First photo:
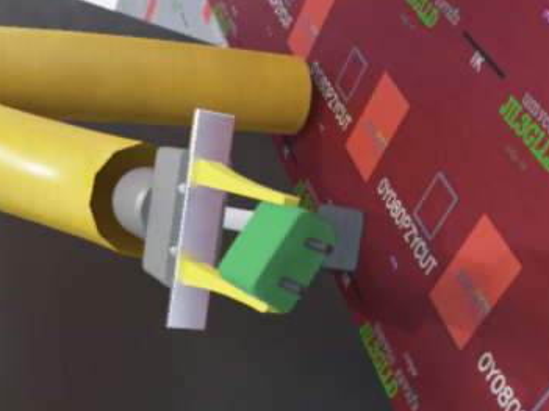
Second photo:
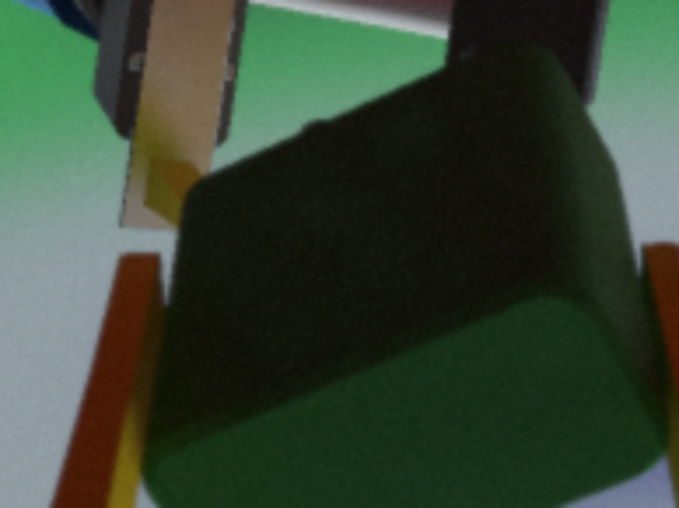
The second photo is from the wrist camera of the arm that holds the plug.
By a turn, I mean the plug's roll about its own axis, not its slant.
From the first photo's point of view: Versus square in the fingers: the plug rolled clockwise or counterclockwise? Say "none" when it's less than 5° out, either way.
clockwise

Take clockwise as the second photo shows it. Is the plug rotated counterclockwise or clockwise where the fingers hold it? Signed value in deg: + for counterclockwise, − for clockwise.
27

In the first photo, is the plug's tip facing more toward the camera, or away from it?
toward

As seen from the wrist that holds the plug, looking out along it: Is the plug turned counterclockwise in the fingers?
yes
